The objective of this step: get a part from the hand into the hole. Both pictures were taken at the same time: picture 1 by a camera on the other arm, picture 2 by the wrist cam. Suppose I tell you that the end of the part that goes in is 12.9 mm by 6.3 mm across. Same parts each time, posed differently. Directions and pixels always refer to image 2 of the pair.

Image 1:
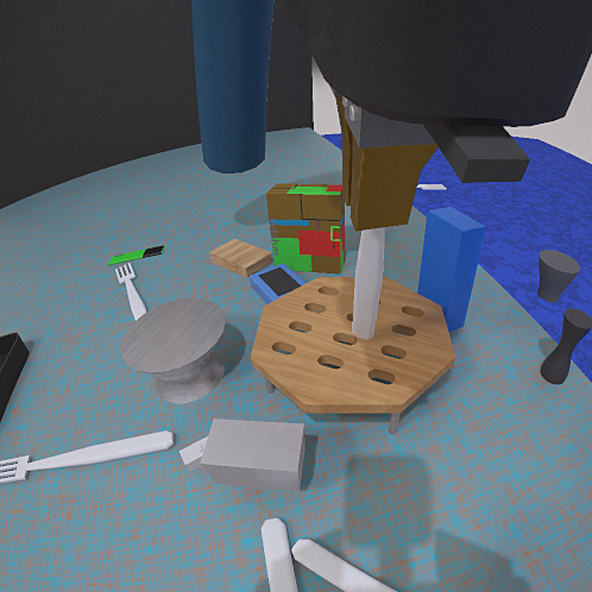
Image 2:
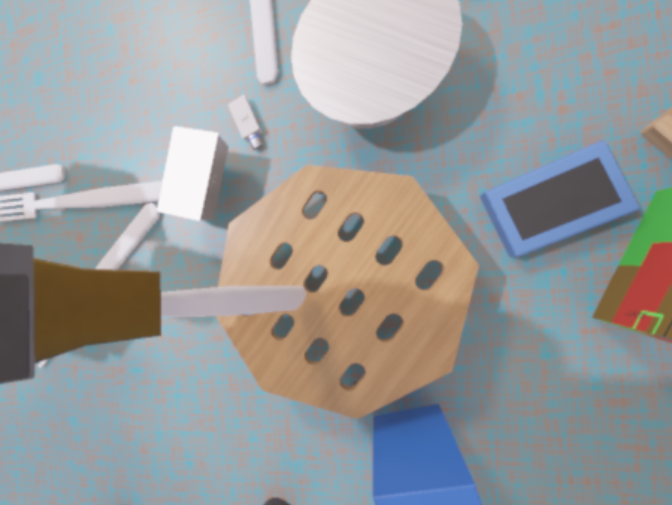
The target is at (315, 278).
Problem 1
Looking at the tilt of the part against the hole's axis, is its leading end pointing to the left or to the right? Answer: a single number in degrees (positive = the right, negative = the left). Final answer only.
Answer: +21
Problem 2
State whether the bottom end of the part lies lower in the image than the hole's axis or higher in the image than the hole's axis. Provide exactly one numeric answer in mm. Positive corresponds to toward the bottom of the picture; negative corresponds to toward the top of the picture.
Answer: +9.5
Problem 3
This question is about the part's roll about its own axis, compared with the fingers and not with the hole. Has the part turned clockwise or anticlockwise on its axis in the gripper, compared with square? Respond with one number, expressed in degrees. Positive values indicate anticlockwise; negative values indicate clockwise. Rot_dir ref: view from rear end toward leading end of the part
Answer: -32
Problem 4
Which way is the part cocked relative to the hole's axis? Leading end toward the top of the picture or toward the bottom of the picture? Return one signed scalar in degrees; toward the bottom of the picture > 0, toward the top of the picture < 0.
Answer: +3
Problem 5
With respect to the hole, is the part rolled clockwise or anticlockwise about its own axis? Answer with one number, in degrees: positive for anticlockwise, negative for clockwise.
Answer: +4

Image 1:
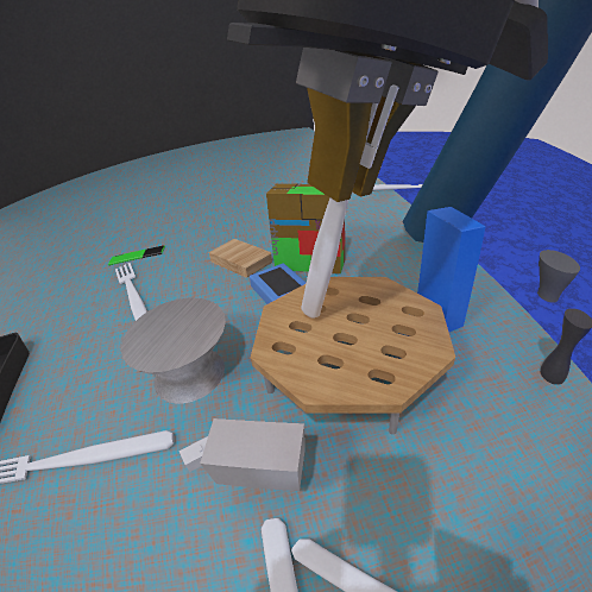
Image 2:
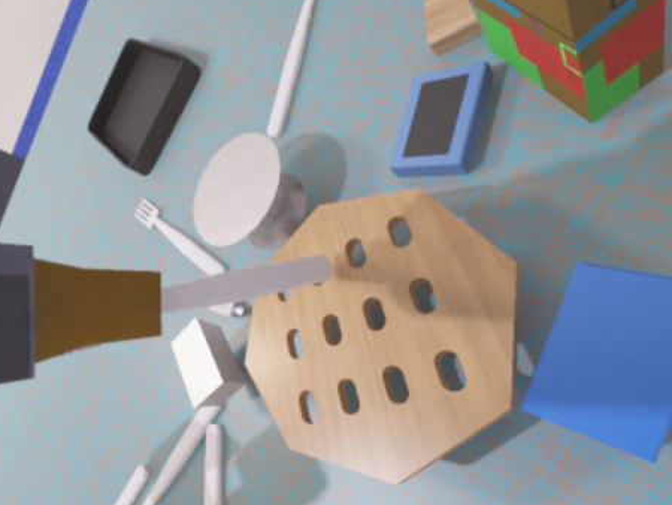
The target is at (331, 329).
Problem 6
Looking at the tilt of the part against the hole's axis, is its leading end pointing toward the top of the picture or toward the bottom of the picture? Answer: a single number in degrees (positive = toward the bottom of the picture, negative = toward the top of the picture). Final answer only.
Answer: -22
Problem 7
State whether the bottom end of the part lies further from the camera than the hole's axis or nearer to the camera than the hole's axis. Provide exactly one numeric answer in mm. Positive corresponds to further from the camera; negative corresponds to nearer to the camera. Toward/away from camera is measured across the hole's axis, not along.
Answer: +11.7
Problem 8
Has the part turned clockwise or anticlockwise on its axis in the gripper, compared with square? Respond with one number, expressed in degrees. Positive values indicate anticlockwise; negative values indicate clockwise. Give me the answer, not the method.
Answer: +21
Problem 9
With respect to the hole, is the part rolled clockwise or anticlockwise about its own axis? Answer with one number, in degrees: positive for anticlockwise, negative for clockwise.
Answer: -3

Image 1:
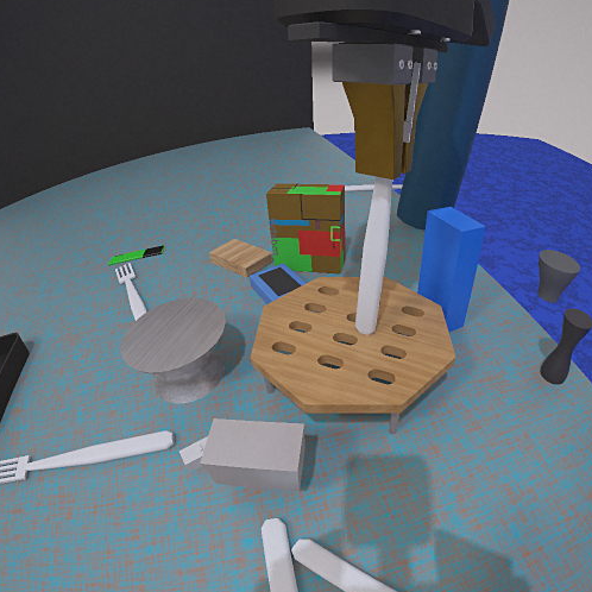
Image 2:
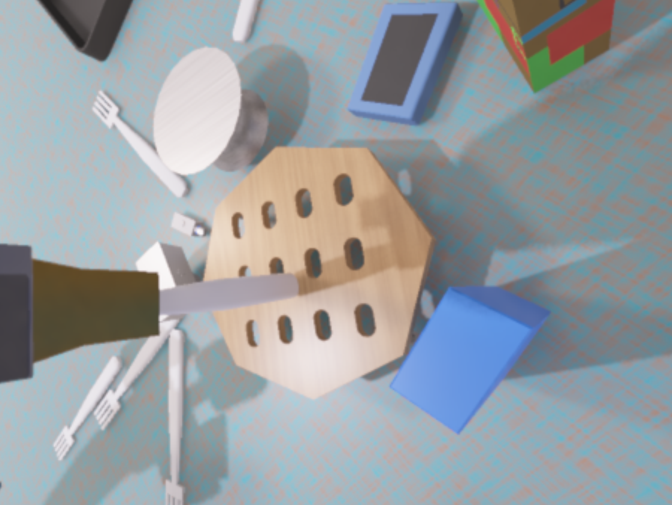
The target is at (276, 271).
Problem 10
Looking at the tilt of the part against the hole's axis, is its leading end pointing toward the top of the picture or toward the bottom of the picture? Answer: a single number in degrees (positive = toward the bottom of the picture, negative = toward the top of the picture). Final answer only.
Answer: -4
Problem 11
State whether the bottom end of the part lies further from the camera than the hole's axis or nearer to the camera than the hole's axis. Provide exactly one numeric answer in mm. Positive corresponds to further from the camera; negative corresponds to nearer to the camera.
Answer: -11.4
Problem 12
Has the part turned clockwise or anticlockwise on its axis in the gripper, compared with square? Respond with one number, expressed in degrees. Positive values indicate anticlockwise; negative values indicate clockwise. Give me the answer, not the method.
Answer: +10
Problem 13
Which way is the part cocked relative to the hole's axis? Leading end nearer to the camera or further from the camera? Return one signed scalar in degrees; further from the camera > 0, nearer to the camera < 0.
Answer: +2
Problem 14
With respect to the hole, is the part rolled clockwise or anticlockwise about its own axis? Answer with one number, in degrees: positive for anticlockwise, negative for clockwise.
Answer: +1

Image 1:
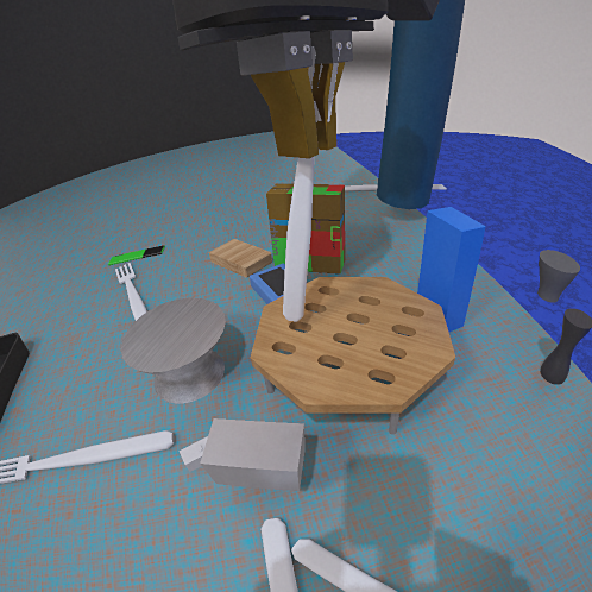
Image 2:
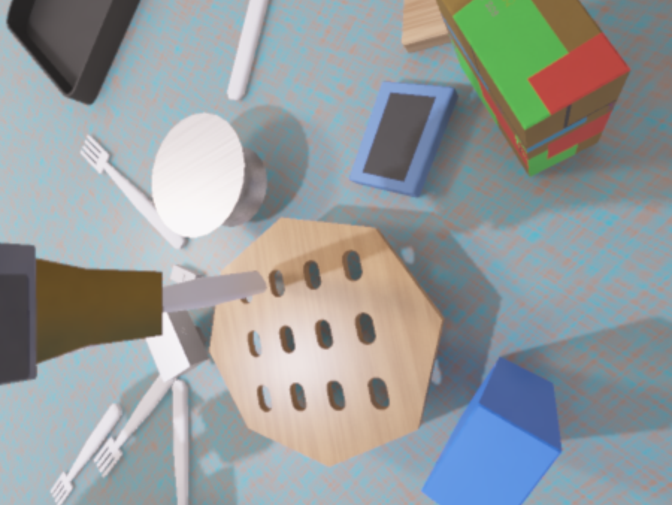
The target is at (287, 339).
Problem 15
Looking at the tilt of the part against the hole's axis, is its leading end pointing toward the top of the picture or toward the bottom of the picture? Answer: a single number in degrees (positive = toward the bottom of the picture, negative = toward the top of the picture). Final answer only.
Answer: -5
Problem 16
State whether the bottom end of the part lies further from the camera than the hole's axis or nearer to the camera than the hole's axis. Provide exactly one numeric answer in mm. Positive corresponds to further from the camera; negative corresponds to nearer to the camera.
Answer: +5.5
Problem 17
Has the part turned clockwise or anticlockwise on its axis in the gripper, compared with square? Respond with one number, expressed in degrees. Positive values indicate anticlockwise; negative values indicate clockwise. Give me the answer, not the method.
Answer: +29
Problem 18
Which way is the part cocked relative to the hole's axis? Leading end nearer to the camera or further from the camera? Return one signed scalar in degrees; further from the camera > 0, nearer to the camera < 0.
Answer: +8
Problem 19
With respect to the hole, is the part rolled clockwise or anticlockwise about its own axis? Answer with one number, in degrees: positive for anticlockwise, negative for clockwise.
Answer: +19
